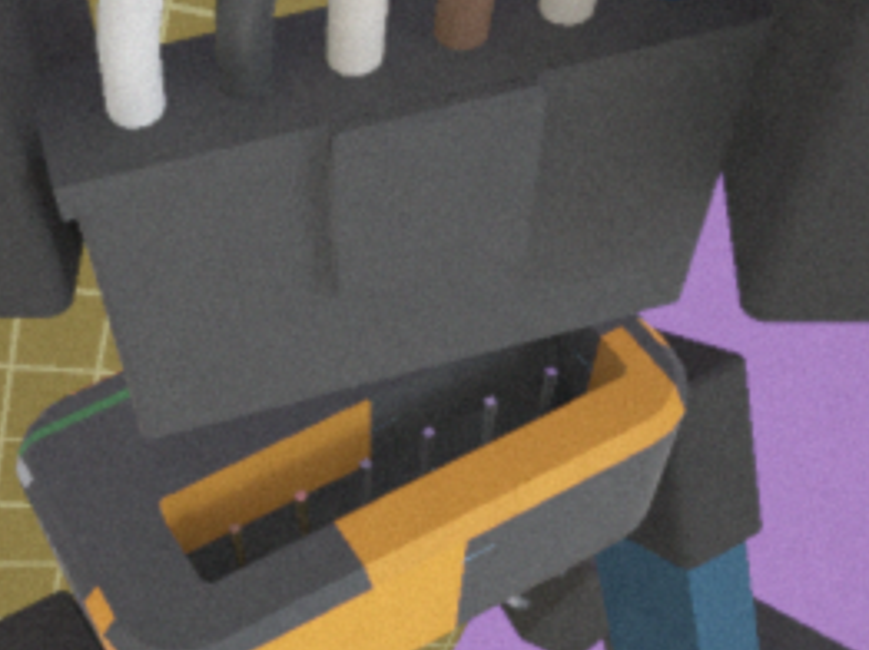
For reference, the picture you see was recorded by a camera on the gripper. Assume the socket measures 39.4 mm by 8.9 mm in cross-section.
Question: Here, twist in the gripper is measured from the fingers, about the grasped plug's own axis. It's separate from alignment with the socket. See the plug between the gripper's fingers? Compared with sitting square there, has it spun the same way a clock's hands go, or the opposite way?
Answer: It has spun the opposite way to a clock's hands, by 19°.

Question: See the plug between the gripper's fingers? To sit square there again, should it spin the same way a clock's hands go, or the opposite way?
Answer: It should spin the same way as a clock's hands, by 19°.

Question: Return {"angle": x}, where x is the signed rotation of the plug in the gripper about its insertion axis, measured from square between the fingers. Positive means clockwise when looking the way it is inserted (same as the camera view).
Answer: {"angle": -19}

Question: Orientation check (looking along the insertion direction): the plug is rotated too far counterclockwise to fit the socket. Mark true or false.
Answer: False

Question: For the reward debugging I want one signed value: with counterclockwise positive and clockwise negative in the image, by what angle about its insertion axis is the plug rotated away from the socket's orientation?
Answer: -13°

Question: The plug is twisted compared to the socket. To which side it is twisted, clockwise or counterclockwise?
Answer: Clockwise
